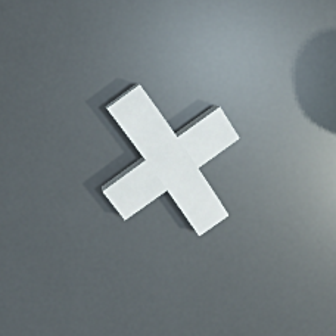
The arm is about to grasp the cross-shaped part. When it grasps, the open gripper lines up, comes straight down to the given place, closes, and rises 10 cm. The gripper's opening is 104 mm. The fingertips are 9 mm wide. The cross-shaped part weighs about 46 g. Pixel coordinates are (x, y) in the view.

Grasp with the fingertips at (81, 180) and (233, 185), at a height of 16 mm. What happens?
The fingers miss it, and close on air.
